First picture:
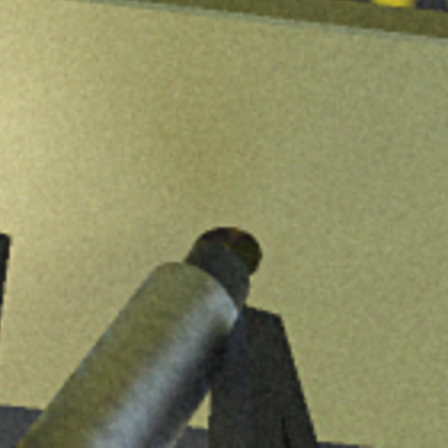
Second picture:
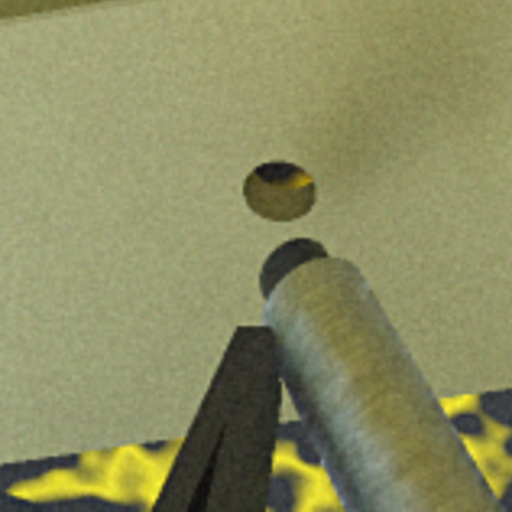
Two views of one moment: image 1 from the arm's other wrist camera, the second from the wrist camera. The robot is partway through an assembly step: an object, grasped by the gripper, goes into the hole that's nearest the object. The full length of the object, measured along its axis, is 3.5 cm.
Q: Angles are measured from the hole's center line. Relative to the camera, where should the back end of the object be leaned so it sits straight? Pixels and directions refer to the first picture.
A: Away from the camera

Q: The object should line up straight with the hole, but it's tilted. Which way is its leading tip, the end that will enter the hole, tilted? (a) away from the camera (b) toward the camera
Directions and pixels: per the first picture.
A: a

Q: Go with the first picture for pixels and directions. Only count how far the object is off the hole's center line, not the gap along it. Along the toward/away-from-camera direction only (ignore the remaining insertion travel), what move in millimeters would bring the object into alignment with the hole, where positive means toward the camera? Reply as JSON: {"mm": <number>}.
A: {"mm": -3.3}

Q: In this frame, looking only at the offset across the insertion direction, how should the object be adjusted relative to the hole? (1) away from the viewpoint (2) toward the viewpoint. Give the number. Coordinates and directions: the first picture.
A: 1

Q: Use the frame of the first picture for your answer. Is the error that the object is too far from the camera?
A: No

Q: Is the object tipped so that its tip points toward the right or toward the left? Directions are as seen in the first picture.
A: Its tip points toward the right.
